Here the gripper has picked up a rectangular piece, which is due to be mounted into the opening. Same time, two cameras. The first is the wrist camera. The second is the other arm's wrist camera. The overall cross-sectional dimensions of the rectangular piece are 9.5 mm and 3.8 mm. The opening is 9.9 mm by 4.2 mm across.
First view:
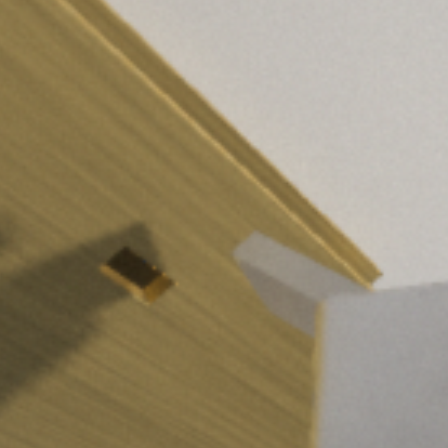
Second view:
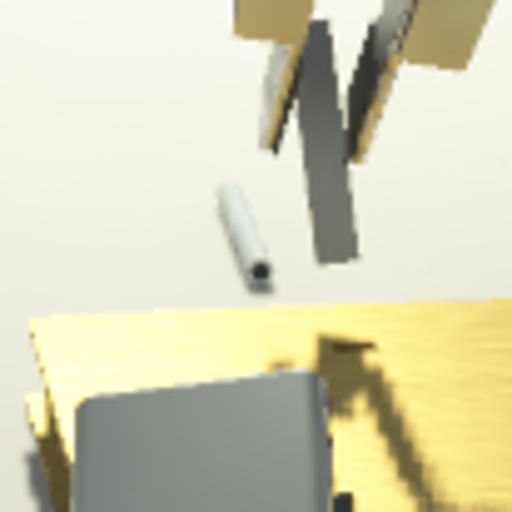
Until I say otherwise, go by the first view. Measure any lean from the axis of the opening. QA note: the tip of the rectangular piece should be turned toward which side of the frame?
Right

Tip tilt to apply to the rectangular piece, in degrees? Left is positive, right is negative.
-17°

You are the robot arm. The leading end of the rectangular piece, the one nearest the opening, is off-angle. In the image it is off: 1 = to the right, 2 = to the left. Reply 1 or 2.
2

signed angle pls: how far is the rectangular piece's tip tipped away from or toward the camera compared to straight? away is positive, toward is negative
+14°

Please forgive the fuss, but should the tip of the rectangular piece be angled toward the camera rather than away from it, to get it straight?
Yes

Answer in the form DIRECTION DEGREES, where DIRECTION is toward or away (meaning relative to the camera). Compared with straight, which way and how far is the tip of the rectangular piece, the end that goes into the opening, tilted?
away 14

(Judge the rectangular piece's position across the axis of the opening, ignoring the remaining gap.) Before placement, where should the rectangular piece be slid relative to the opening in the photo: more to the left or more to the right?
It should be slid more to the left.

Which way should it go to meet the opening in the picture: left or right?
Left

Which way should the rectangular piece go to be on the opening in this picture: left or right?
left

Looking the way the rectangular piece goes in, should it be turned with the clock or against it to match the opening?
Against it

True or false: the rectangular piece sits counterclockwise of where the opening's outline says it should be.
False.

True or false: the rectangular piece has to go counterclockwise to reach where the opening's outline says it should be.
True.

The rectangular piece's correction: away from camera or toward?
Away from the camera.

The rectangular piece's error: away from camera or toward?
Toward the camera.
